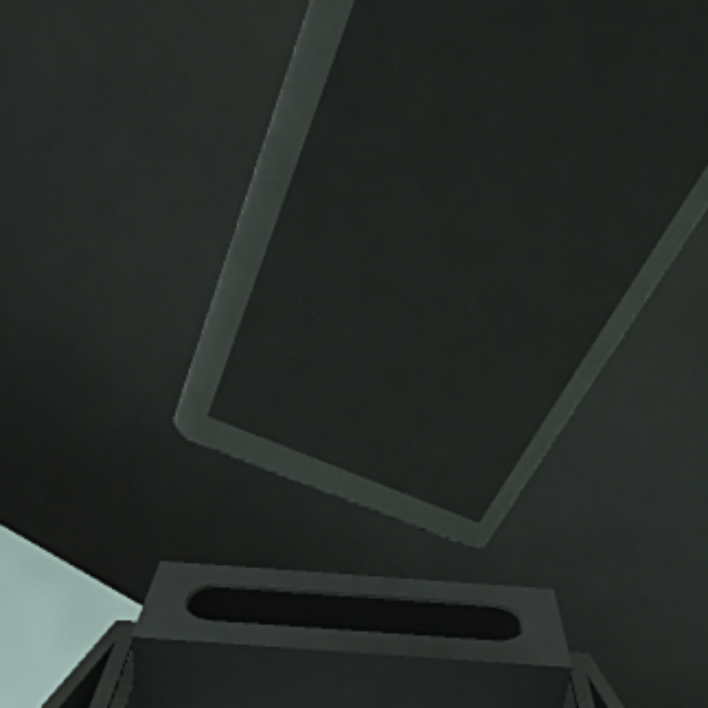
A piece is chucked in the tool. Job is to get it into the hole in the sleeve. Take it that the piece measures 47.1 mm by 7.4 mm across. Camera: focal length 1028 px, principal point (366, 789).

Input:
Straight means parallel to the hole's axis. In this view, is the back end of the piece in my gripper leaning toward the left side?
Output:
No

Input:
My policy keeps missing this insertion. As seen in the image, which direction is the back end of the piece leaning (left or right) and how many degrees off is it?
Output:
Right, 20.3 degrees

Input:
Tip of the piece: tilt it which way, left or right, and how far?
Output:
20.3° to the right

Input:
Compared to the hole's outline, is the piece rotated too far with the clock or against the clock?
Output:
against

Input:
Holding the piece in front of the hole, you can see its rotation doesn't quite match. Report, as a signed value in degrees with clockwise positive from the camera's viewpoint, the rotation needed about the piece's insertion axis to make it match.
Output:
+3.2 degrees

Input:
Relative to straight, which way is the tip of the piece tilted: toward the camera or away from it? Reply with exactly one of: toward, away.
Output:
away

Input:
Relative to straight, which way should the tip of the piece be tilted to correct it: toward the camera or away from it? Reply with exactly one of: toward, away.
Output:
toward

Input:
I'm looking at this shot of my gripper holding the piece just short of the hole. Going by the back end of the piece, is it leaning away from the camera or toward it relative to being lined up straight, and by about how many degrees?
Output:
Toward the camera, 11.3°

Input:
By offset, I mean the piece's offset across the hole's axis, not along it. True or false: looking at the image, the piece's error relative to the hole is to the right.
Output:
False

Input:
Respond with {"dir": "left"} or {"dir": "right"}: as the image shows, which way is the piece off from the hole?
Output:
{"dir": "left"}

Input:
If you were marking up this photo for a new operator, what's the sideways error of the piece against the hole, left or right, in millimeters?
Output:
Left, 3.9 mm

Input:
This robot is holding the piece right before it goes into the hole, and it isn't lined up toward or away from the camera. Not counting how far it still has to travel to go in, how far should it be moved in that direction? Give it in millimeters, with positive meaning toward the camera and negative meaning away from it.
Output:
+1.8 mm

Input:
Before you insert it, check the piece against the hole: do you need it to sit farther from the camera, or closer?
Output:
Closer
